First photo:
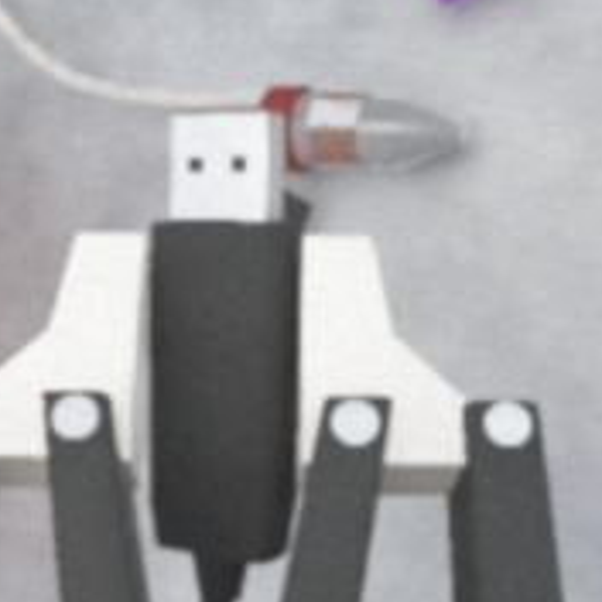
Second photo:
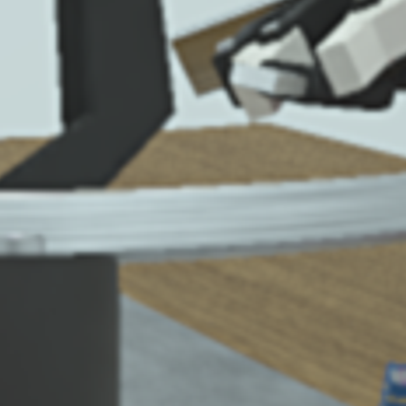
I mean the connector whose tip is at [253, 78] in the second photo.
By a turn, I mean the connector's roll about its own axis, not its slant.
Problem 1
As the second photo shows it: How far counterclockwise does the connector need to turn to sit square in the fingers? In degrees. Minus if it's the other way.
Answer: 26
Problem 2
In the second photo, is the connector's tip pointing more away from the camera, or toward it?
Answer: Toward
